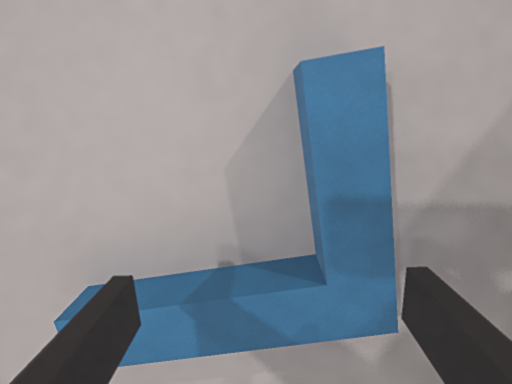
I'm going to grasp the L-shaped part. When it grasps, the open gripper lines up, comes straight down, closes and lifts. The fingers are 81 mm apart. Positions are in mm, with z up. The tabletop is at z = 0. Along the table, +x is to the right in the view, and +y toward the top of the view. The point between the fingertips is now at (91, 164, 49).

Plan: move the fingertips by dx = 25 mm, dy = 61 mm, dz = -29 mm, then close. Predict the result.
It's held firmly, and lifts cleanly.
